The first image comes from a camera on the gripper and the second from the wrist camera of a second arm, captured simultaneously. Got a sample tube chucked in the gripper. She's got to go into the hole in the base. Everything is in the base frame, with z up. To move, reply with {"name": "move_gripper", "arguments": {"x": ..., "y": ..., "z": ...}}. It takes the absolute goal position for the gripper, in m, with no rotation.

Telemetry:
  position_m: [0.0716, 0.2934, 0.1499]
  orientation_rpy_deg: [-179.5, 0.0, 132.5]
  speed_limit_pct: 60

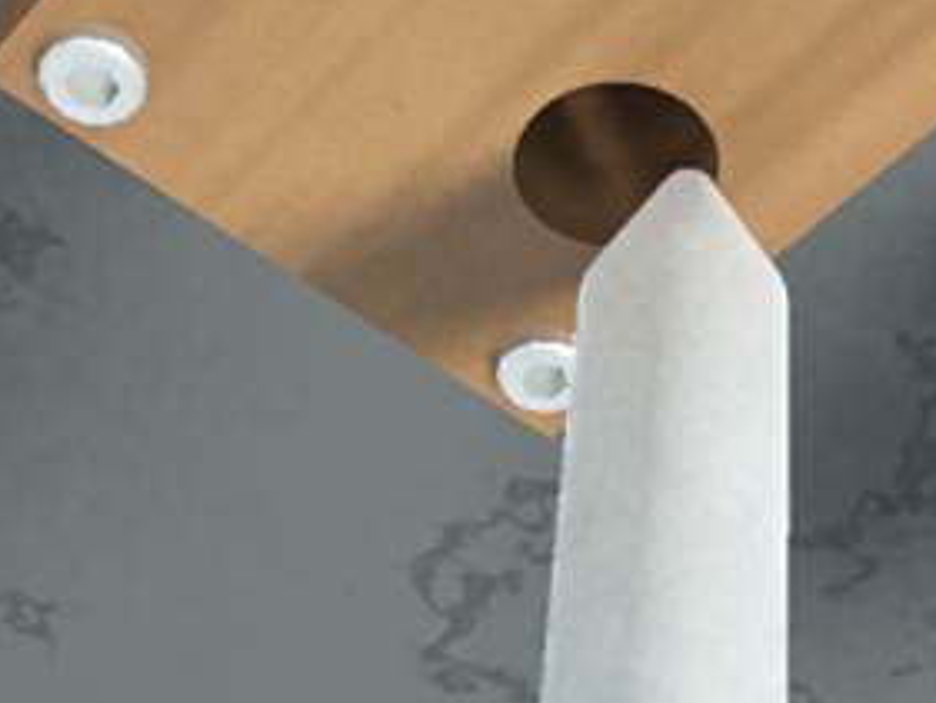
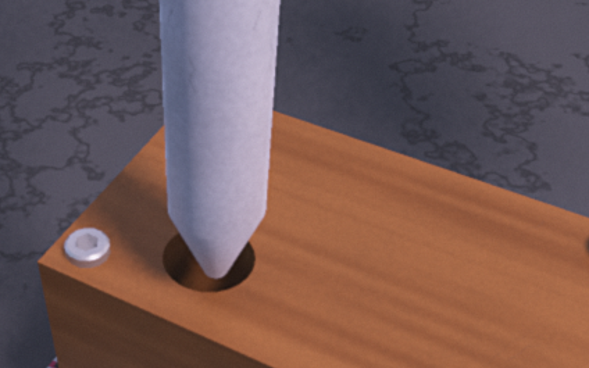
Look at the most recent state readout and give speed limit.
60%
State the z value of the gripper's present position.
0.1499
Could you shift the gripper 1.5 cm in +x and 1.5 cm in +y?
{"name": "move_gripper", "arguments": {"x": 0.0866, "y": 0.3084, "z": 0.1499}}
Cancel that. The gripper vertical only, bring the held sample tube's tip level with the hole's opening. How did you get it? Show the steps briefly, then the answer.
Now at [0.0716, 0.2934, 0.1499]
Move by [0.0000, 0.0000, -0.0023]
x: 0.0716 + 0.0000 = 0.0716
y: 0.2934 + 0.0000 = 0.2934
z: 0.1499 - 0.0023 = 0.1476
So: {"name": "move_gripper", "arguments": {"x": 0.0716, "y": 0.2934, "z": 0.1476}}
